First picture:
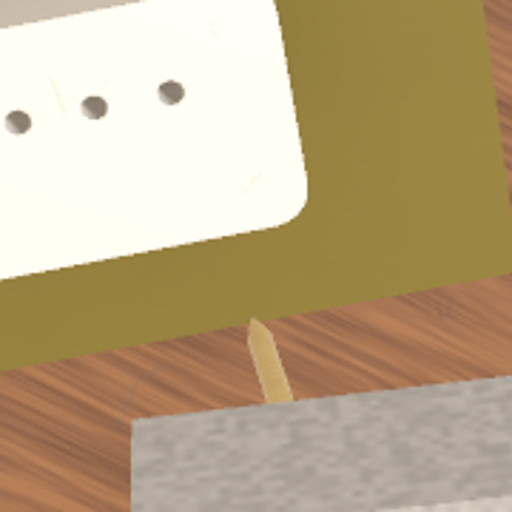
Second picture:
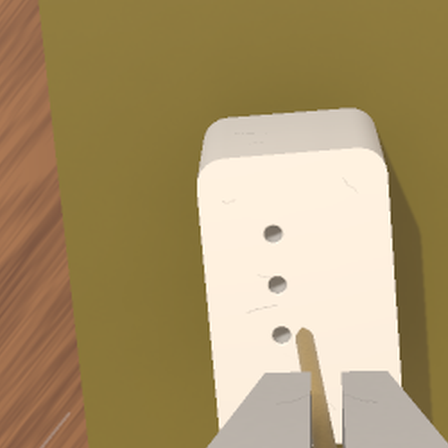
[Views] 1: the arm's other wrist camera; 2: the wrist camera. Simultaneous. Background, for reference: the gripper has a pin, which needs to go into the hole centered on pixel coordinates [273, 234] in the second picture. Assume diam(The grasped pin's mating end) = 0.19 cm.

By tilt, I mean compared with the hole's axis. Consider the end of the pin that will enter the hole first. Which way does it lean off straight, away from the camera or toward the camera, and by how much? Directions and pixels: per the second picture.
Away from the camera, 4°

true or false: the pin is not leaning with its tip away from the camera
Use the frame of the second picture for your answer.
false

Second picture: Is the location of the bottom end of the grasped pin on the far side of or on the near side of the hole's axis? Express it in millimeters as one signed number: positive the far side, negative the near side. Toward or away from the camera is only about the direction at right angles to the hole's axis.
-3.5

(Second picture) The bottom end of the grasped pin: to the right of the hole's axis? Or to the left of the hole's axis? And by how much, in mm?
Right, 3.1 mm

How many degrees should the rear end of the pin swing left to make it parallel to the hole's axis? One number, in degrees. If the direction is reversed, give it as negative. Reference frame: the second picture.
3

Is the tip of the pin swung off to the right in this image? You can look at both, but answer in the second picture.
No.
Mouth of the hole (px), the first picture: (170, 93)
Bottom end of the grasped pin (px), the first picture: (253, 318)
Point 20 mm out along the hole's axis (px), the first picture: (186, 192)
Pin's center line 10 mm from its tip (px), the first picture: (277, 392)
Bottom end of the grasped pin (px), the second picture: (302, 328)
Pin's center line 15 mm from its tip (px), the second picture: (313, 386)
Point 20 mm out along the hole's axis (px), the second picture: (273, 296)
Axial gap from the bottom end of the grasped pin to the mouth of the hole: 36.6 mm
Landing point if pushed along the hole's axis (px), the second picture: (295, 208)
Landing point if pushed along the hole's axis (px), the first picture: (212, 117)
